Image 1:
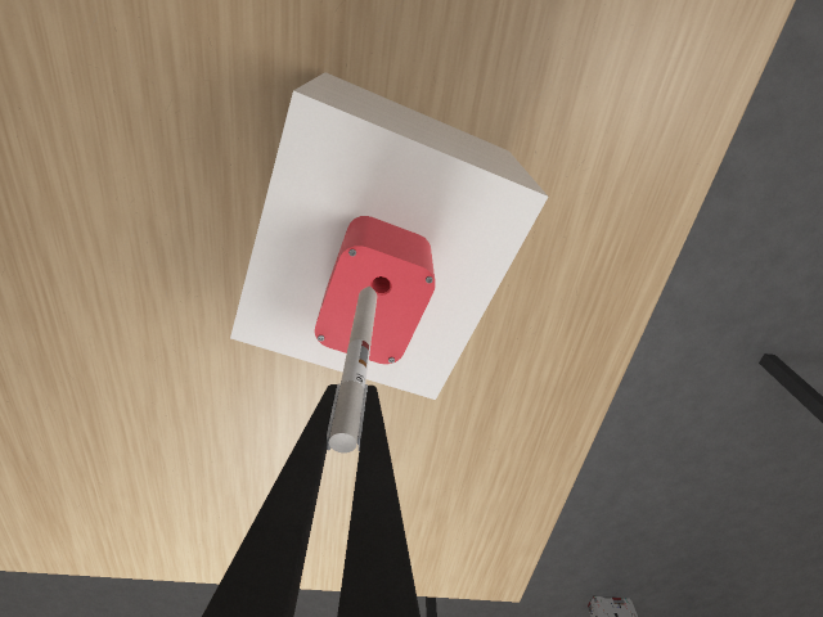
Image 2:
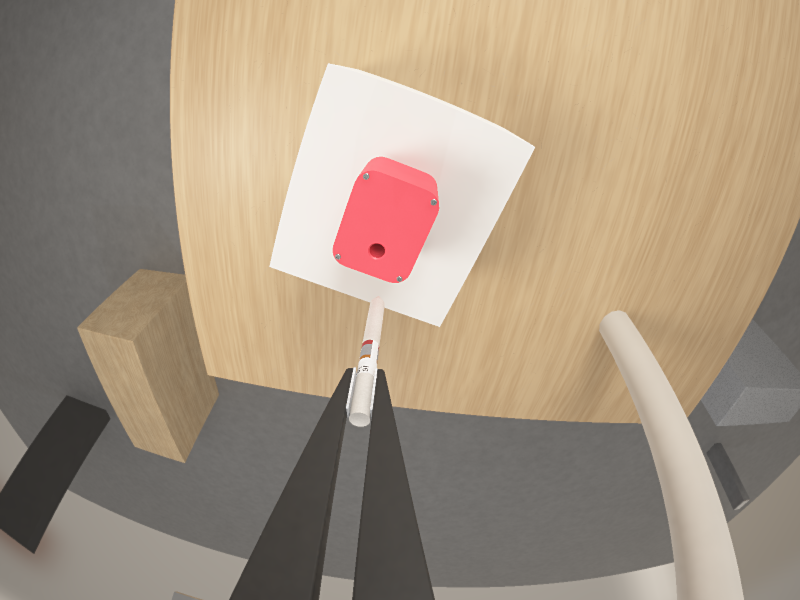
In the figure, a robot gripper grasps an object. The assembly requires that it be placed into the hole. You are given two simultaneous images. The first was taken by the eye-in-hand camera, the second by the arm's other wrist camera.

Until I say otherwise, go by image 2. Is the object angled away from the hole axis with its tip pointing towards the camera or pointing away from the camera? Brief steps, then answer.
Tip at x=378, y=297
50 mm back along its center line: x=370, y=349
If it were straight, that would be at x=367, y=350
The difference has a component of 2.2 px towards the camera
At about 1.55 px/mm, that's 2.2 / 1.55 = 1.4 mm
Its tail end leans asin(1.4 / 50) = 2° that way, so its tip points away from the camera
So: away

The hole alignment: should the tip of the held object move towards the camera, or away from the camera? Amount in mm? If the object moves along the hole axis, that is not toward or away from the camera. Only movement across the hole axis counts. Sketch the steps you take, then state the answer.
Image 2: tip at x=378, y=297, hole at x=377, y=251
Image 1: tip at x=369, y=288, hole at x=381, y=285
Let g be the gap along the axis, d the offset away from image 2's camera, and s the offset to the right in image 2
s ≈ 7.6 mm
In image 2 it looks 26.5 mm out along the axis: 0.43 g + 0.9 d - 0.03 s = 26.5
In image 1 it looks 1.6 mm out along the axis: 0.47 g - 0.88 d - 0.13 s = 1.6
Solving: g = 32.3 mm, d = 14.3 mm
So: towards, 14.3 mm

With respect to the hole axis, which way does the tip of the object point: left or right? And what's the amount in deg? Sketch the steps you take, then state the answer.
Tip at x=378, y=297
50 mm back along its center line: x=370, y=349
If it were straight, that would be at x=367, y=350
The difference has a component of 1.9 px right
At about 2.03 px/mm, that's 1.9 / 2.03 = 0.9 mm
Its tail end leans asin(0.9 / 50) = 1° that way, so its tip points left
So: left, 1 deg
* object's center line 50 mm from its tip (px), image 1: x=358, y=351
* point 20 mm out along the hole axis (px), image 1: x=379, y=303
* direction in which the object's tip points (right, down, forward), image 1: [0.01, -0.53, 0.85]
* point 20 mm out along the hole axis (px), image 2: x=373, y=265
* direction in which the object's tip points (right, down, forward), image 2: [0.01, -0.53, 0.85]
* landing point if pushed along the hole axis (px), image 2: x=383, y=272
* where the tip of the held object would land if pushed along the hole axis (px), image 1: x=372, y=259

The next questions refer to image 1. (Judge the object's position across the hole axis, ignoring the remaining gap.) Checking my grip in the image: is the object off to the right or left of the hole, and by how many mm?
Left, 5.8 mm
